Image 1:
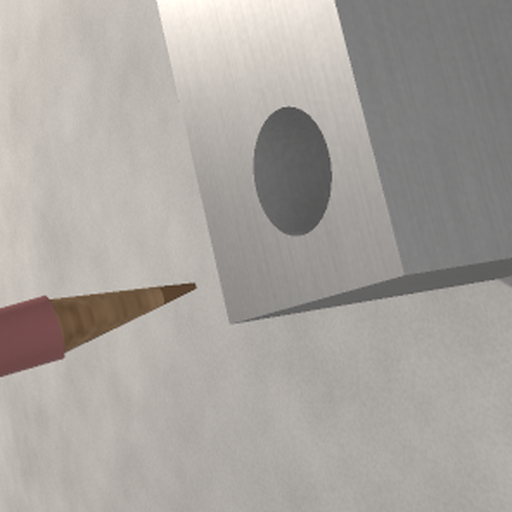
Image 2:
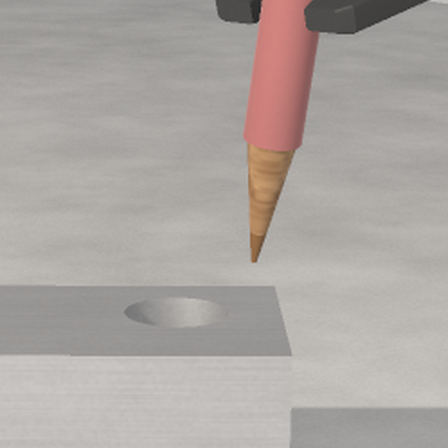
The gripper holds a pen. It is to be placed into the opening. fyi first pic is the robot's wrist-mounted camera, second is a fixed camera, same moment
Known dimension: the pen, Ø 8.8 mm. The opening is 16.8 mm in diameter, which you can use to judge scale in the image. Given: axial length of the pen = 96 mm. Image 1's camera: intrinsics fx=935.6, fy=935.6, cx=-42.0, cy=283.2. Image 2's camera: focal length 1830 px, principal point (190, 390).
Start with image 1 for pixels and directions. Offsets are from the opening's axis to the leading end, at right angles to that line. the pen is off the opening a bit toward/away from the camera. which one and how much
away, 8.3 mm
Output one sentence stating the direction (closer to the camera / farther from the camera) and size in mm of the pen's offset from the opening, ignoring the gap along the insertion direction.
The pen is 8.3 mm farther from the camera.
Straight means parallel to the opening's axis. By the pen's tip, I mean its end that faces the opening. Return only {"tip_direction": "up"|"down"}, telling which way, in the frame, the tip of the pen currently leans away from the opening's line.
{"tip_direction": "up"}
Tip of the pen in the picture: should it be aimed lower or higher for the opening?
lower
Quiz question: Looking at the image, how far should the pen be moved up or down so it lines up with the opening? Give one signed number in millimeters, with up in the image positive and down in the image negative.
+13.1 mm
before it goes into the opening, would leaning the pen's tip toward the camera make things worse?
yes
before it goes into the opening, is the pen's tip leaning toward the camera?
yes
